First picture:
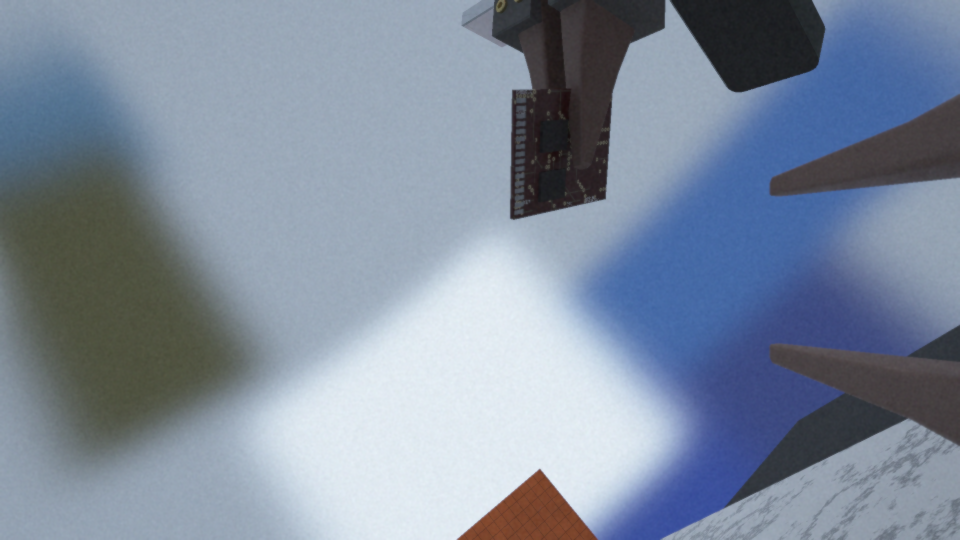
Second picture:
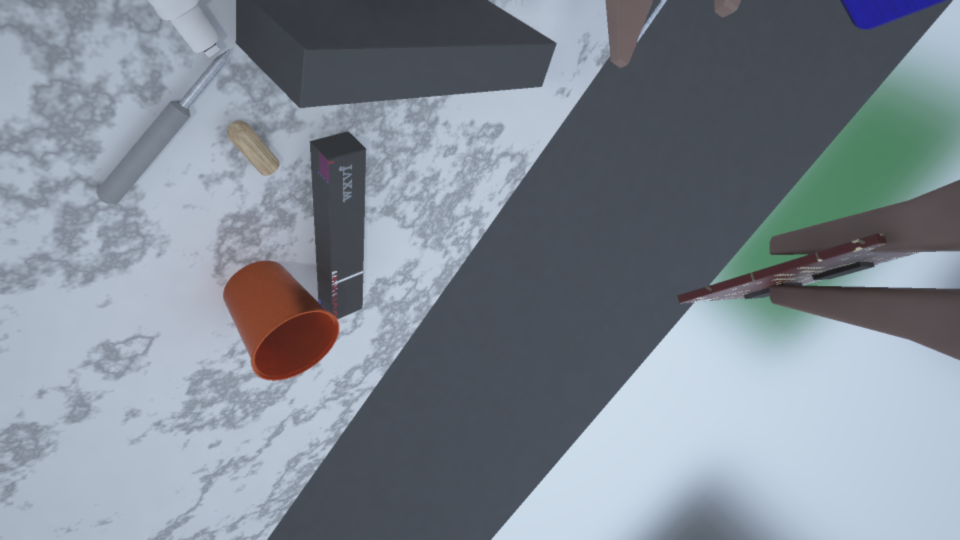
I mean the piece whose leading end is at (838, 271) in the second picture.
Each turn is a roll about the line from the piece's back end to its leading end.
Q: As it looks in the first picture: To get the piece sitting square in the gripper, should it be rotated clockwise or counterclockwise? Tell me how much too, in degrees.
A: 18° counterclockwise
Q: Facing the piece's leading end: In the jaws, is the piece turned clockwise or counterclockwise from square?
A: clockwise
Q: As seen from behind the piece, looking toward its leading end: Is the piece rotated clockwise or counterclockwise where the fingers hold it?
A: counterclockwise
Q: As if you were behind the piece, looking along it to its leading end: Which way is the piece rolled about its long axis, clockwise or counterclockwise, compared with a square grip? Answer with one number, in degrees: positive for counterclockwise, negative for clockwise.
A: +18
